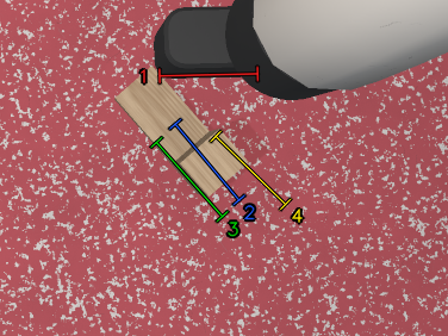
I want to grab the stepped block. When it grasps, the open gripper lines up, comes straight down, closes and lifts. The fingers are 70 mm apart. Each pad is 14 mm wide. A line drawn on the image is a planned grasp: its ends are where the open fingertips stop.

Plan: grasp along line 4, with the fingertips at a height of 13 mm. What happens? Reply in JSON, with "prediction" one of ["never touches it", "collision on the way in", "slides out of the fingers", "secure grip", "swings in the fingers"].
{"prediction": "collision on the way in"}
